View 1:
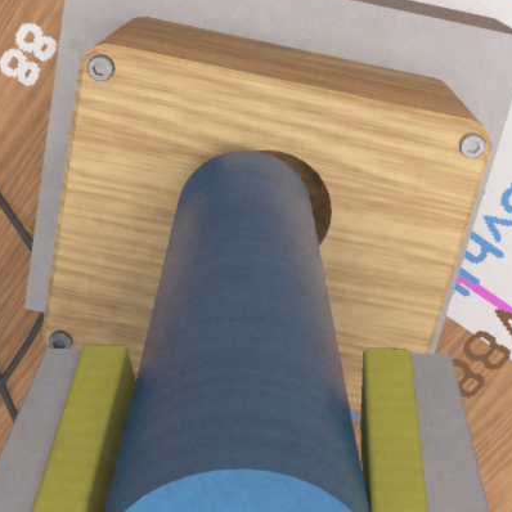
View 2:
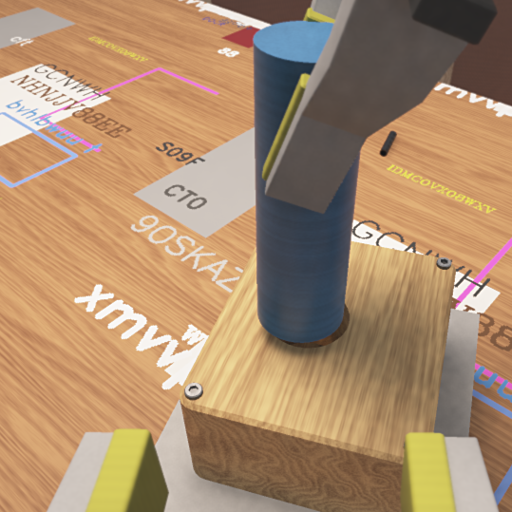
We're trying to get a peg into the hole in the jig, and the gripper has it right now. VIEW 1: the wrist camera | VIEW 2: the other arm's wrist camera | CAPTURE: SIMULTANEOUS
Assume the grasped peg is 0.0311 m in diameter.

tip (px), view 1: (244, 214)
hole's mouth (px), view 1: (266, 211)
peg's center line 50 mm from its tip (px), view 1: (242, 335)
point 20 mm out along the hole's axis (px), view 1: (264, 247)
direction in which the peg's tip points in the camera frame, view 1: [-0.04, -0.30, 0.95]
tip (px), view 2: (300, 311)
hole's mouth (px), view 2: (307, 315)
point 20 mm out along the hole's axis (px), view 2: (308, 276)
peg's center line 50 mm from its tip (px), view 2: (305, 194)
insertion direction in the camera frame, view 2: [-0.02, 0.75, 0.66]
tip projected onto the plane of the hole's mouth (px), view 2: (300, 325)
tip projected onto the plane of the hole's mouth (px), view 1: (246, 201)
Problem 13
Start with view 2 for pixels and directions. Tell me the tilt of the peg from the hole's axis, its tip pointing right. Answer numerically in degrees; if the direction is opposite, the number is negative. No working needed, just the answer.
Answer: -1
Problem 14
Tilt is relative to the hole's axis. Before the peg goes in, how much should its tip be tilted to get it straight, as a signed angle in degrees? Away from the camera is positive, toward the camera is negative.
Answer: +3°
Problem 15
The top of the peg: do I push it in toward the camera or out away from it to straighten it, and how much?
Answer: In toward the camera, 3 degrees
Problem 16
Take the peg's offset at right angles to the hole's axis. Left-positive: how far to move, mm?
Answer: -3 mm
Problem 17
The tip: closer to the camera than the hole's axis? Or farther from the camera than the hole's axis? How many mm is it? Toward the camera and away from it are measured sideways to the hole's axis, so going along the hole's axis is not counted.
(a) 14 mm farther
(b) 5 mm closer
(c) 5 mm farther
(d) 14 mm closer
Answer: b
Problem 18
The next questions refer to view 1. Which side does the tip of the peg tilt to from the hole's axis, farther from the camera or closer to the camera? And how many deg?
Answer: closer, 1°
